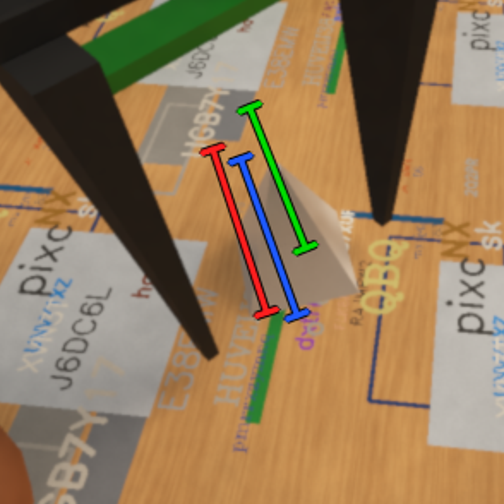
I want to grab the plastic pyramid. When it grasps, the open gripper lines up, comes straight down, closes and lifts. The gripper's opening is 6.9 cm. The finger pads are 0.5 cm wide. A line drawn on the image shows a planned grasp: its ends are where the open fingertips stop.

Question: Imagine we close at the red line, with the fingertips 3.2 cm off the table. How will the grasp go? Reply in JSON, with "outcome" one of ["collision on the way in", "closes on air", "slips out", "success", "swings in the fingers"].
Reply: {"outcome": "closes on air"}
